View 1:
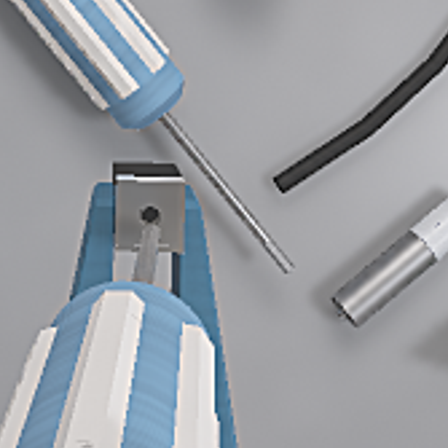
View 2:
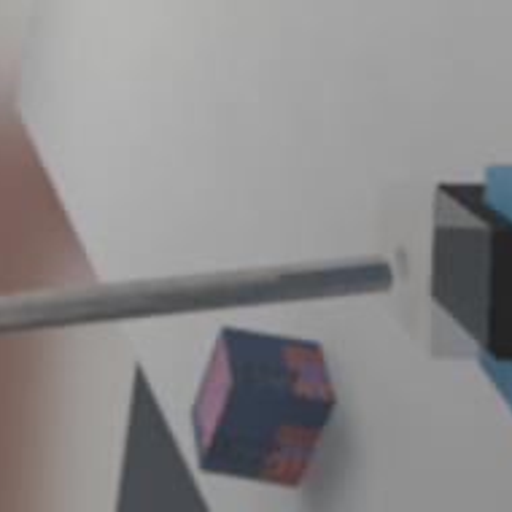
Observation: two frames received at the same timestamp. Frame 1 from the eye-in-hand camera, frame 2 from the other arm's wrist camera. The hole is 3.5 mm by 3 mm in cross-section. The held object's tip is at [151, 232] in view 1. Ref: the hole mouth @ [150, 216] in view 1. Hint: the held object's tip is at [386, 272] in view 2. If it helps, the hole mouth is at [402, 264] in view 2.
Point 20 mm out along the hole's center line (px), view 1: [157, 239]
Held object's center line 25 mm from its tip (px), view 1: [142, 281]
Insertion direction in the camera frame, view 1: [0.00, 0.00, 1.00]
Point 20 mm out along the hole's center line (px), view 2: [175, 255]
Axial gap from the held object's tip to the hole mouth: 2.3 mm
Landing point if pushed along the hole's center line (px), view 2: [413, 273]
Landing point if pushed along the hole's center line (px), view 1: [150, 230]
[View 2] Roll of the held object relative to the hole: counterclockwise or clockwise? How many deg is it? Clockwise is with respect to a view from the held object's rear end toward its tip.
Hard to tell from this view: probably between 13° clockwise and 21° counterclockwise. A closer look or another angle would help.
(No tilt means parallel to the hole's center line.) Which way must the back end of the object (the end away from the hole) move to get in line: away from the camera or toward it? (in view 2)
Away from the camera
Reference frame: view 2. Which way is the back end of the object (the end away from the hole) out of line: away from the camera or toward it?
Toward it
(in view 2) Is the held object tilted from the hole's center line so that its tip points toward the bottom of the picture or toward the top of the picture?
Up
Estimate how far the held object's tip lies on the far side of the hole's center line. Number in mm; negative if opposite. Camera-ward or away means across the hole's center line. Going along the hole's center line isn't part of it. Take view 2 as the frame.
-2.2
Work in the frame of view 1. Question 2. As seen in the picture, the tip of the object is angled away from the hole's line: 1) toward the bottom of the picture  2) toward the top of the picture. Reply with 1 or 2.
2
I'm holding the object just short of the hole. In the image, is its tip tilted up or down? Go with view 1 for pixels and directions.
Up
